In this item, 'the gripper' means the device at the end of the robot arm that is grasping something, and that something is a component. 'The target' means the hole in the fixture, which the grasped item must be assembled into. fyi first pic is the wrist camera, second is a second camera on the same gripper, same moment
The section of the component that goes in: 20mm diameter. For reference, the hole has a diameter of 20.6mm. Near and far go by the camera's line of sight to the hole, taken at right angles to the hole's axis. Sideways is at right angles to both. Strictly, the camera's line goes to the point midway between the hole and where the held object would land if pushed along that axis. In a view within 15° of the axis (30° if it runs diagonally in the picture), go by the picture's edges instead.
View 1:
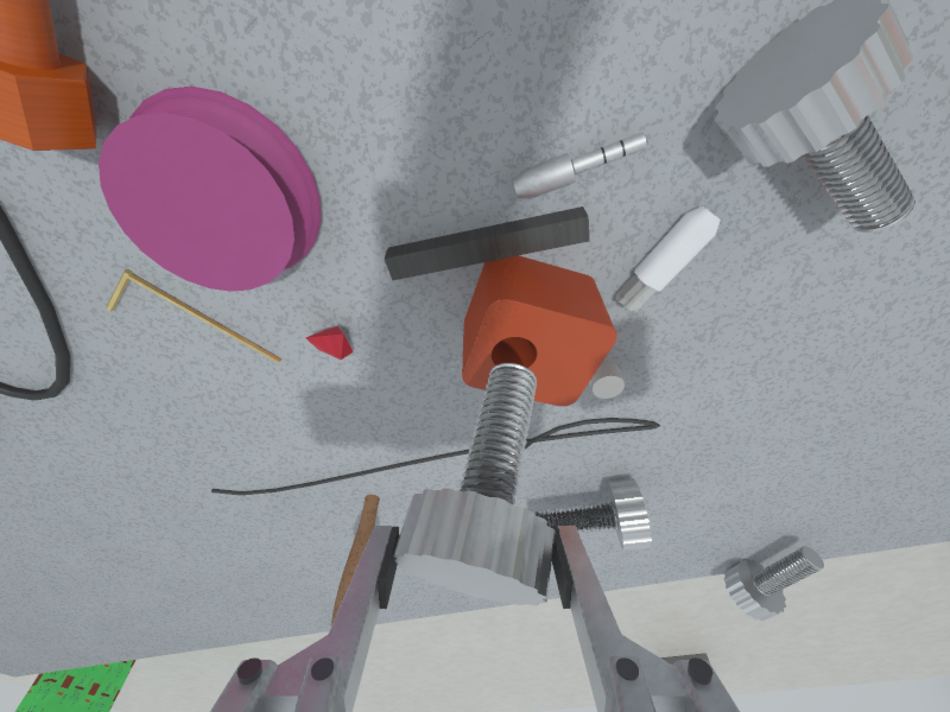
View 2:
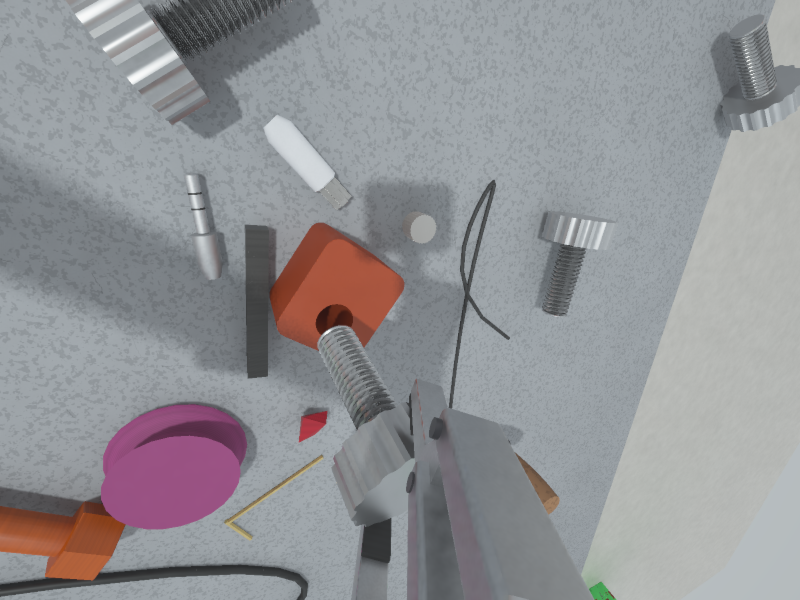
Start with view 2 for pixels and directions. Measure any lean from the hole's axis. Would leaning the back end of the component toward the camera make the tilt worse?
No

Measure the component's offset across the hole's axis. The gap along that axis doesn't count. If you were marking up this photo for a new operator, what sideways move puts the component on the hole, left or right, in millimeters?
Right, 4 mm
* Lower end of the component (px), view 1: [513, 376]
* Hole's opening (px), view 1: [514, 355]
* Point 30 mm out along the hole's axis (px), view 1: [519, 403]
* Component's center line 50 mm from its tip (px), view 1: [487, 494]
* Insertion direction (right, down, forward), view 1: [0.00, -0.64, 0.77]
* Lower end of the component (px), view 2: [335, 339]
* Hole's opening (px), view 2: [334, 321]
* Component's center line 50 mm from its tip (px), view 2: [380, 422]
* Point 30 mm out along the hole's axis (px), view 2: [350, 348]
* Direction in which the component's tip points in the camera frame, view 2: [-0.47, -0.60, 0.64]
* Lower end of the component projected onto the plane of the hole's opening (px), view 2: [327, 323]
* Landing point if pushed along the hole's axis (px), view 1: [510, 348]

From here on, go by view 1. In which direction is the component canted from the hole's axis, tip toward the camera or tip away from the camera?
Toward

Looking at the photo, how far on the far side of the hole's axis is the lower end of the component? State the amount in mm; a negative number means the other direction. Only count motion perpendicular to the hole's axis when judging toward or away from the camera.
-4
